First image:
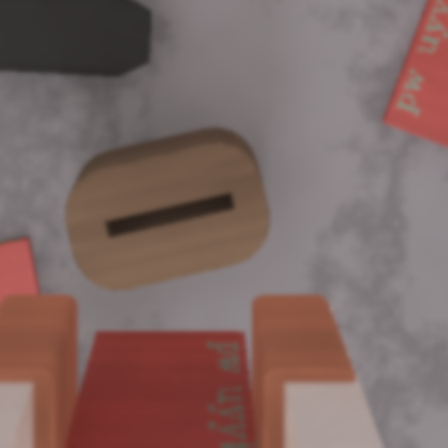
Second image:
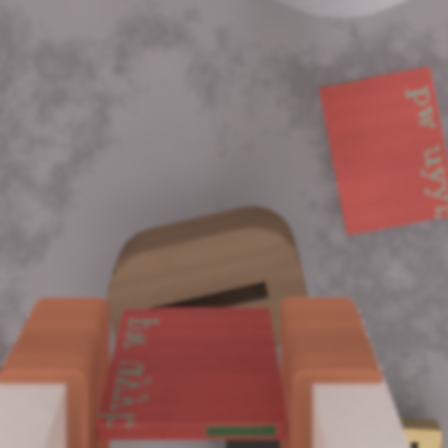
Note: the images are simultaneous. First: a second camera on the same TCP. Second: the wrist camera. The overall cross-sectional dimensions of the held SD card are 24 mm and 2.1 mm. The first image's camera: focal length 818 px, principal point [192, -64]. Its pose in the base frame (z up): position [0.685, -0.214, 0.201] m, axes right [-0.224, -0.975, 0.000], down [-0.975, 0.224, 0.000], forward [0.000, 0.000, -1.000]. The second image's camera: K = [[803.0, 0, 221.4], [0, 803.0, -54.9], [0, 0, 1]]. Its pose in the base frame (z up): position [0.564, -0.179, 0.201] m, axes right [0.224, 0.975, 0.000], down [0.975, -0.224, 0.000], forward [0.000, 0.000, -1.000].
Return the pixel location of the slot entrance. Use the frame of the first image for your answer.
[169, 215]
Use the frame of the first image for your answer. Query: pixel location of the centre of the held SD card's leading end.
[170, 336]
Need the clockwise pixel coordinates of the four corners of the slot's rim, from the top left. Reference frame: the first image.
[104, 221], [231, 192], [235, 209], [108, 238]
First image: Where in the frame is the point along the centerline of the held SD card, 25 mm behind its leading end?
[162, 429]
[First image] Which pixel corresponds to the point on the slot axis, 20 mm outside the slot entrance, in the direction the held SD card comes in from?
[166, 255]
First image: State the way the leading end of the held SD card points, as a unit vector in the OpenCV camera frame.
[0.01, 0.01, 1.00]
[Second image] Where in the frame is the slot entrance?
[205, 303]
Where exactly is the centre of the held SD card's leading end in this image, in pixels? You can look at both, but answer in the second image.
[196, 313]
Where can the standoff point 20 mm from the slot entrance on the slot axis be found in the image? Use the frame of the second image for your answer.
[202, 355]
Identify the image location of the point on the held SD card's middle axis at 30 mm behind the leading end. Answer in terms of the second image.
[192, 423]
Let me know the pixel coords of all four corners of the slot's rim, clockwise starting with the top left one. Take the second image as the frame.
[141, 309], [265, 281], [269, 297], [144, 326]
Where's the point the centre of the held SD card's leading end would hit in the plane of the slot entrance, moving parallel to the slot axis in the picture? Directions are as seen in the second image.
[200, 251]
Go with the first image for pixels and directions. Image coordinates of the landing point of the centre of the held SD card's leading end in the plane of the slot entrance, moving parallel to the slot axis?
[174, 268]
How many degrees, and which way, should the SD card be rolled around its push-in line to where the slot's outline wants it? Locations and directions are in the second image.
13° counterclockwise.
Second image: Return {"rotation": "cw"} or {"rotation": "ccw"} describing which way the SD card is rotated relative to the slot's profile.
{"rotation": "cw"}
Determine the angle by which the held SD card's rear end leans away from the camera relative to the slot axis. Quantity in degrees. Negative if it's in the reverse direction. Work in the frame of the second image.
0
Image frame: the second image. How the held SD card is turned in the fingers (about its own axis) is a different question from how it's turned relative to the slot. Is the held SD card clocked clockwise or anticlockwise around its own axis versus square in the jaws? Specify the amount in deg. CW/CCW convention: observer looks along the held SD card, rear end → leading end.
0°
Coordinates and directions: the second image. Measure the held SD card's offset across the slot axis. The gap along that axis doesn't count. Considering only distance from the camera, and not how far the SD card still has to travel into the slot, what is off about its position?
It is too close to the camera
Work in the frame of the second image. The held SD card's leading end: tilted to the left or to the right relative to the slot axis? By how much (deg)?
Left, 1°
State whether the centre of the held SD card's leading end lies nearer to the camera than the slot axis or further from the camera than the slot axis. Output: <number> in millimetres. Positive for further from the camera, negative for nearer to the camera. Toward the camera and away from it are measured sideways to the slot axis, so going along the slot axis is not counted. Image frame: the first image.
10.3
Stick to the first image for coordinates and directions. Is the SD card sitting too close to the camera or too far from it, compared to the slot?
Too far
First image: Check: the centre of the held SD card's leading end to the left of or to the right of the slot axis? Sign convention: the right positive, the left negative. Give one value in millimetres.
1.5
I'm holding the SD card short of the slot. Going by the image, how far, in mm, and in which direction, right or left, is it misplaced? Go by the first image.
1.5 mm, right
